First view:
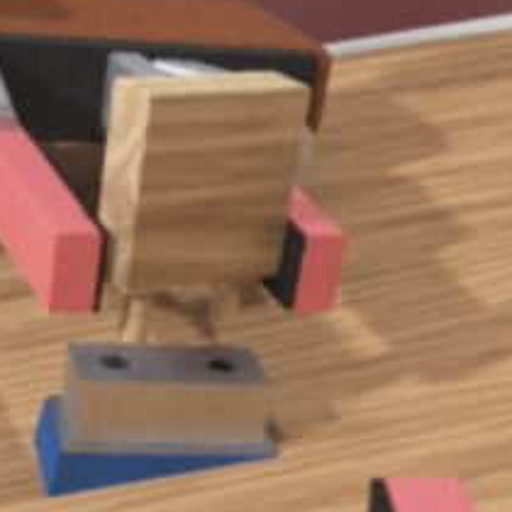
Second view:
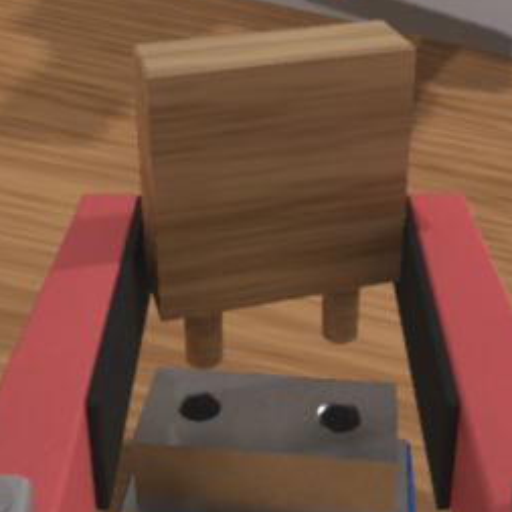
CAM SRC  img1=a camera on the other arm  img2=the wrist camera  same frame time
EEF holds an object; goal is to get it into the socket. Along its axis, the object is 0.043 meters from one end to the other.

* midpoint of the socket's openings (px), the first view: [168, 363]
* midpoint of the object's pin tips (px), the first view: [178, 332]
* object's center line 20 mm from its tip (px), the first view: [194, 221]
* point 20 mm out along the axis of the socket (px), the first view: [184, 256]
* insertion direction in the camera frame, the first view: [-0.12, 0.89, 0.44]
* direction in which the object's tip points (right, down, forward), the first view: [-0.12, 0.89, 0.44]
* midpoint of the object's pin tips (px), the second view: [273, 348]
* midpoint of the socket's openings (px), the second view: [269, 411]
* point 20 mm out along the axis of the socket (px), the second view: [269, 285]
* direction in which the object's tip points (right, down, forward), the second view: [0.00, 0.90, 0.43]
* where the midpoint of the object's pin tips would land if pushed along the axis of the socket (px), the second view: [273, 393]
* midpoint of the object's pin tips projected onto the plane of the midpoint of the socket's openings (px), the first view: [172, 372]
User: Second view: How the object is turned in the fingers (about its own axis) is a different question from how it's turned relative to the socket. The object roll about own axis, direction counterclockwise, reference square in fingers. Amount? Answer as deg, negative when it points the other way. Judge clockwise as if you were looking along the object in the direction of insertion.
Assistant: 16
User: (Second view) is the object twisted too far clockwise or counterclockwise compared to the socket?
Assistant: counterclockwise
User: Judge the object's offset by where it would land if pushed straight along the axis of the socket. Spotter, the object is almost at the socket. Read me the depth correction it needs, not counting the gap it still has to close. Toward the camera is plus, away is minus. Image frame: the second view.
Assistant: +3.6 mm
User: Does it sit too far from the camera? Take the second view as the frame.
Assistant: Yes.
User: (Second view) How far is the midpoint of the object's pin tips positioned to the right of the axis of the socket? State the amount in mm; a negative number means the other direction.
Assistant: 0.6
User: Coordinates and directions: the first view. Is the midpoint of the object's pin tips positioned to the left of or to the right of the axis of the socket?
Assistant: right
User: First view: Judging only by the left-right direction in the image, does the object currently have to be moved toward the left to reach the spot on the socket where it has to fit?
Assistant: Yes
